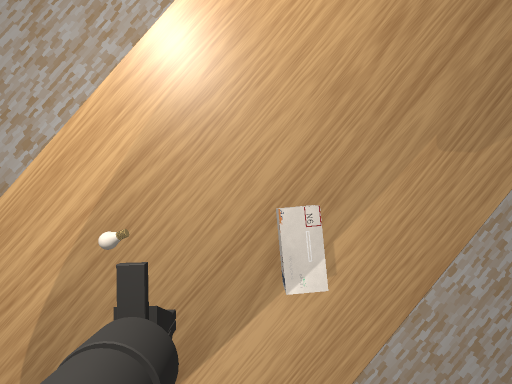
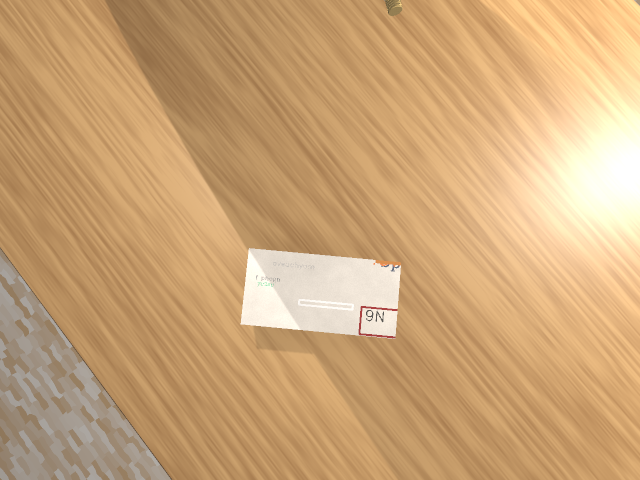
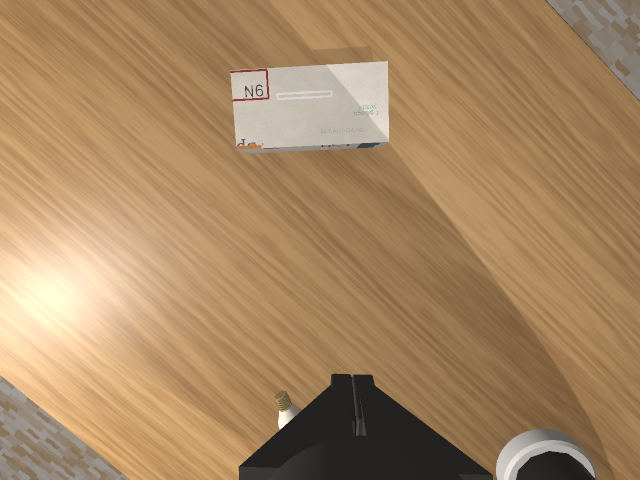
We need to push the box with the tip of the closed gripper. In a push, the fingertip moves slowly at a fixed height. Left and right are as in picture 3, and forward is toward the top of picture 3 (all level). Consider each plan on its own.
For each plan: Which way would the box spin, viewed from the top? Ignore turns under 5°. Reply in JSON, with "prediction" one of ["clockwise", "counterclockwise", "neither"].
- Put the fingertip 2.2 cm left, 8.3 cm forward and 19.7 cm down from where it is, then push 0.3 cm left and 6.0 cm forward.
{"prediction": "neither"}
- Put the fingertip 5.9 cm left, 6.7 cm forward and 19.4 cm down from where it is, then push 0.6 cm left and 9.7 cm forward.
{"prediction": "clockwise"}
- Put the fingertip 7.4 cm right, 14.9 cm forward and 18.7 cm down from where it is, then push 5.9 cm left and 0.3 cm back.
{"prediction": "neither"}
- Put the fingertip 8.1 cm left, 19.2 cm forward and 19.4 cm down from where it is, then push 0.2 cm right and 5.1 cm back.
{"prediction": "counterclockwise"}
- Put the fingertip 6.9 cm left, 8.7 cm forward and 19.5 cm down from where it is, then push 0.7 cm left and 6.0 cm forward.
{"prediction": "clockwise"}
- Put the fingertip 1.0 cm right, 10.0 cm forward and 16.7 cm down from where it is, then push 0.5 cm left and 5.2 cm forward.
{"prediction": "counterclockwise"}
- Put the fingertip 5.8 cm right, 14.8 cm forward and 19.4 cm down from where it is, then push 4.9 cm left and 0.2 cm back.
{"prediction": "neither"}
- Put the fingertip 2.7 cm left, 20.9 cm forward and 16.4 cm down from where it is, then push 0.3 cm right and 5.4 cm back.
{"prediction": "neither"}
